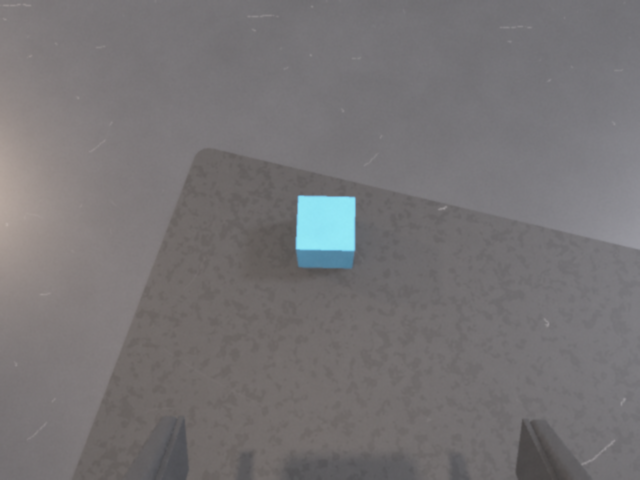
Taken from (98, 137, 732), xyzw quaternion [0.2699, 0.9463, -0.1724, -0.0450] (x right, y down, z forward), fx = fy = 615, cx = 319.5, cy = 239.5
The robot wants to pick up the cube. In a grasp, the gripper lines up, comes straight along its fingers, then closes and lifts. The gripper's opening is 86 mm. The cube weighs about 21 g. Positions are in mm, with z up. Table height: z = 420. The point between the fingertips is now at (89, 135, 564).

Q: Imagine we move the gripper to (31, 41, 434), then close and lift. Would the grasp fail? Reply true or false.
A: false

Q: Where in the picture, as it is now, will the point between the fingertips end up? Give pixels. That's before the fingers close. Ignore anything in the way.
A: (337, 231)
